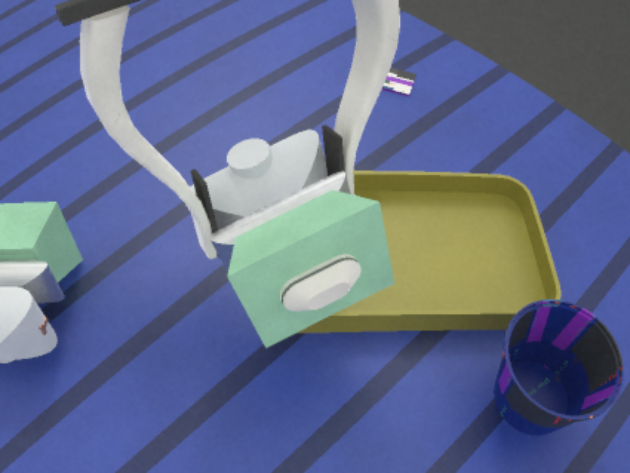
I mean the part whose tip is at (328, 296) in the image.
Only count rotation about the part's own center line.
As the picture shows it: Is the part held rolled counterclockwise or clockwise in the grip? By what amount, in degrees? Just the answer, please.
12 deg counterclockwise
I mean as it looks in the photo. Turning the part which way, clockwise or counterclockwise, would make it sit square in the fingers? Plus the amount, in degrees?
12 deg clockwise
